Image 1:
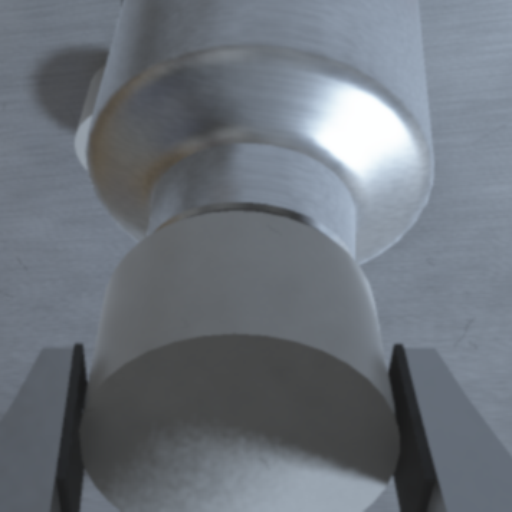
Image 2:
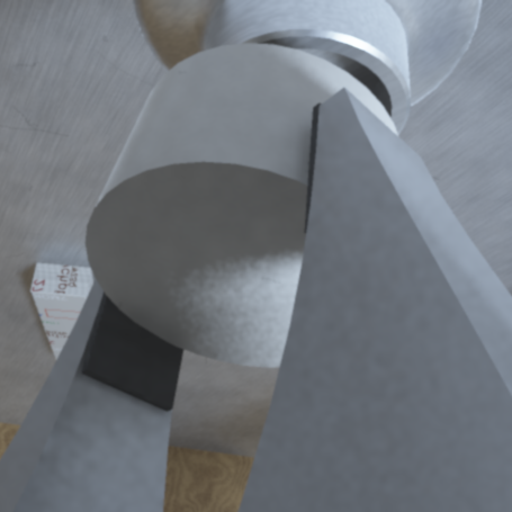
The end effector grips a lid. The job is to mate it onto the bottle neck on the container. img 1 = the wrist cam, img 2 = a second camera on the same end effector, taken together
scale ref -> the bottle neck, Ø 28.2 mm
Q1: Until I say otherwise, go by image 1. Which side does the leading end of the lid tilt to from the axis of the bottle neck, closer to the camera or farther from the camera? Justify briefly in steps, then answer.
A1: If it were straight, the lid would be seen about 57° from end-on
It's seen about 43° from end-on
Its tail end leans 57 - 43 = 14° closer to the camera, so its leading end points farther from the camera
=> farther

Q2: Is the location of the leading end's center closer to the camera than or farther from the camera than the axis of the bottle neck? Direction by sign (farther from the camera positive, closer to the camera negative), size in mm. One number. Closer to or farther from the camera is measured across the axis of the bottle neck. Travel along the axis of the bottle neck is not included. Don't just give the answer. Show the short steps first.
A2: Image 1: leading end at [237, 318], bottle neck at [247, 274]
Image 2: leading end at [271, 160], bottle neck at [306, 112]
Let g be the gap along the axis, d the offset away from image 1's camera, and s the offset to the right in image 1
s ≈ -0.7 mm
In image 1 it looks 5.4 mm out along the axis: 0.81 g + 0.59 d = 5.4
In image 2 it looks -4.2 mm across the axis (right is positive): 0.7 d + 0.71 s = -4.2
Solving: g = 10.5 mm, d = -5.3 mm
=> -5.3

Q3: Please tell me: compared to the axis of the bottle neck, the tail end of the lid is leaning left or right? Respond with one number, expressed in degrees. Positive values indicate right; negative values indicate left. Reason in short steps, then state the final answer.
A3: Leading end at [237, 318]
10 mm back along its center line: [237, 380]
If it were straight, that would be at [231, 393]
The difference has a component of 5.6 px right
At about 8.97 px/mm, that's 5.6 / 8.97 = 0.6 mm
Its tail end leans asin(0.6 / 10) = 3° that way, so its leading end points left
=> 3
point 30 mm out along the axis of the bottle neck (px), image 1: [228, 495]
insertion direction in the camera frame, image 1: [0.11, -0.73, 0.67]
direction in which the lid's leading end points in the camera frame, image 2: [0.11, -0.75, 0.65]
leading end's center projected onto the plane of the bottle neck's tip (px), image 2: [274, 95]
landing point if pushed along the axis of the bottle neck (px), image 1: [244, 250]

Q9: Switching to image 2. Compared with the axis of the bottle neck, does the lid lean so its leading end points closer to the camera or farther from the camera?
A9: farther

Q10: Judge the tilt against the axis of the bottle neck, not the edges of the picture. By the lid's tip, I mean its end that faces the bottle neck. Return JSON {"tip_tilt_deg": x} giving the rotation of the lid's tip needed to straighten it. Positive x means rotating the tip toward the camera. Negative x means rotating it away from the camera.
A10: {"tip_tilt_deg": 13}
